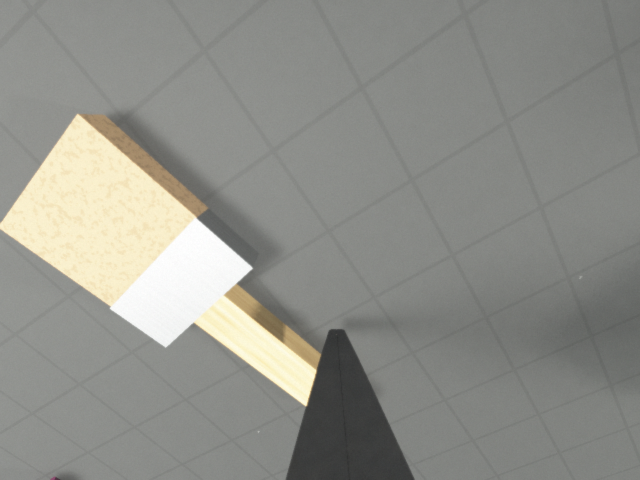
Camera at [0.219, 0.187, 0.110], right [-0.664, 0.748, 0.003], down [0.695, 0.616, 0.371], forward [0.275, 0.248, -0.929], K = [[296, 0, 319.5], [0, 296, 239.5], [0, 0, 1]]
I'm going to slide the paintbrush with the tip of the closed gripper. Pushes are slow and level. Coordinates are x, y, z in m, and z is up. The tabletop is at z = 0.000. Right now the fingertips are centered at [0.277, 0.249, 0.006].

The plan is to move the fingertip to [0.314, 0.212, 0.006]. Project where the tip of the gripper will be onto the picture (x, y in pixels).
[215, 339]

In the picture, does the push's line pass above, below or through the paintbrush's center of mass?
Below it

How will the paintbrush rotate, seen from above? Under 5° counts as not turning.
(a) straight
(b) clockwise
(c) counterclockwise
b
